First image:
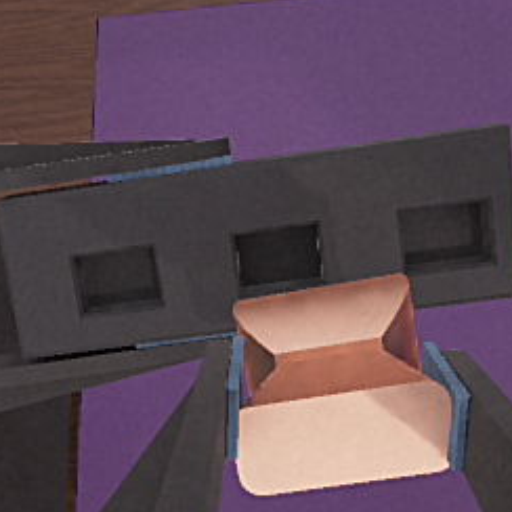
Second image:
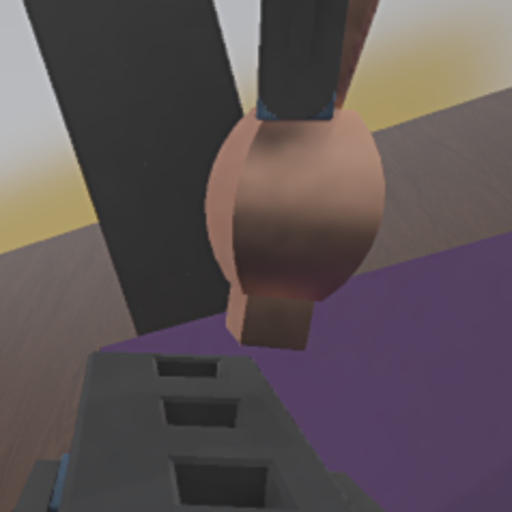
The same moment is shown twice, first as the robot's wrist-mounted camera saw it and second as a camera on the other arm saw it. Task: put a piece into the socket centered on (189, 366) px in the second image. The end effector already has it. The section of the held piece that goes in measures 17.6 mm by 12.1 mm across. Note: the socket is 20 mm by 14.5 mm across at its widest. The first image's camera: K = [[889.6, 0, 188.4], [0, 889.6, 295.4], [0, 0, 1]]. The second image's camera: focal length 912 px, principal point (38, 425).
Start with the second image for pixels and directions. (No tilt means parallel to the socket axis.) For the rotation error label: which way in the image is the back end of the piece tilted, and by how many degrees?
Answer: Right, 4.5°
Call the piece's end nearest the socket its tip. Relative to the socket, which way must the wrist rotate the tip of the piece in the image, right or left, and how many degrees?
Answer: Right, 4.5 degrees
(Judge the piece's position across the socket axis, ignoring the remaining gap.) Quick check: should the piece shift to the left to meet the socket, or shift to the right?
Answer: It should shift to the left.
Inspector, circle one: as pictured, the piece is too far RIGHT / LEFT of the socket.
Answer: Right
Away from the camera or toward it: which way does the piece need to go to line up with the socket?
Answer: away
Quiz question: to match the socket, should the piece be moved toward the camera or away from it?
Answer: Away from it
